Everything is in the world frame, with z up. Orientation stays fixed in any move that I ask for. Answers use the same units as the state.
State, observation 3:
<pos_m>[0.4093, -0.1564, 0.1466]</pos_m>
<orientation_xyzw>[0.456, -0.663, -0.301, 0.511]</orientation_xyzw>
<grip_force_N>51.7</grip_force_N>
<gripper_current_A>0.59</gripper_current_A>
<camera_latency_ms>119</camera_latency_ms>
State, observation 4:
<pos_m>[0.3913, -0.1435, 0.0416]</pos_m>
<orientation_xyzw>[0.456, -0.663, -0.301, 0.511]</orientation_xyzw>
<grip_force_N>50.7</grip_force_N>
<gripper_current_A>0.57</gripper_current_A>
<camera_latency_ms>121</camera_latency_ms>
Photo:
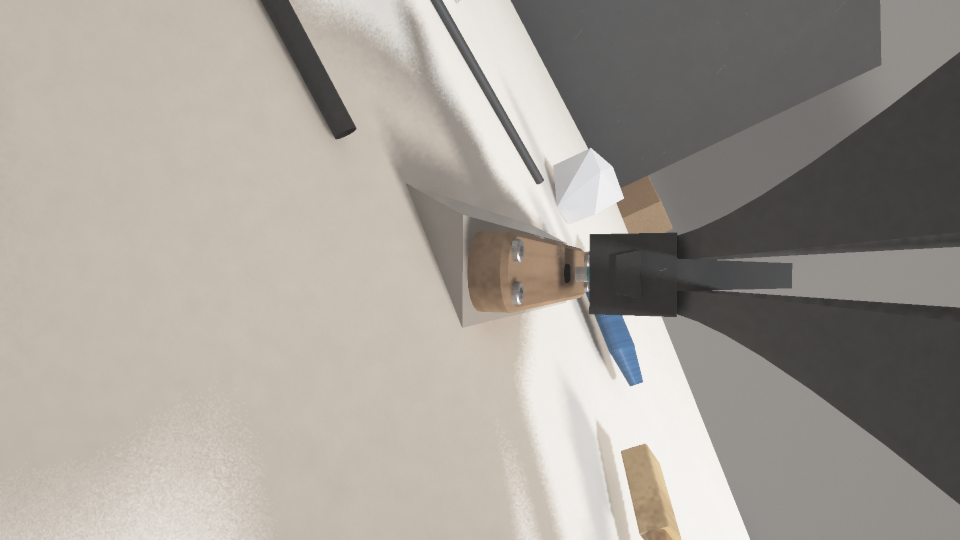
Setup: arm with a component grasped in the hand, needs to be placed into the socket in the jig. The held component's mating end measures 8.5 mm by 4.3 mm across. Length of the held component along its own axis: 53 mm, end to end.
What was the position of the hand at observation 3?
[0.4093, -0.1564, 0.1466]

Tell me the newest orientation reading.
[0.456, -0.663, -0.301, 0.511]
